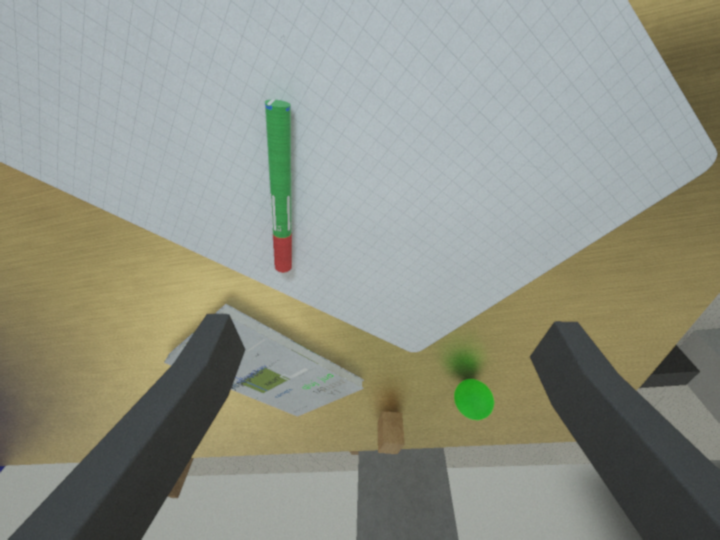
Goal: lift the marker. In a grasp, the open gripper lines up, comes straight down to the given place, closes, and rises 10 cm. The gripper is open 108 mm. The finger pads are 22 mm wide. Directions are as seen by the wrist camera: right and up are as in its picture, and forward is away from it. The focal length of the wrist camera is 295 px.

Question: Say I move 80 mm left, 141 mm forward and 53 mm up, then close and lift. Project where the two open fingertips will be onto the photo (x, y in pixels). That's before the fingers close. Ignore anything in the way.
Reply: (212, 234) and (340, 236)

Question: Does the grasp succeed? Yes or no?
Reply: No

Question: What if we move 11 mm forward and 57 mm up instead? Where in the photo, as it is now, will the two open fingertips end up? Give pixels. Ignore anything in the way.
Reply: (249, 183) and (523, 187)

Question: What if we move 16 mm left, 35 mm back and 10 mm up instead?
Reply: (112, 323) and (560, 333)
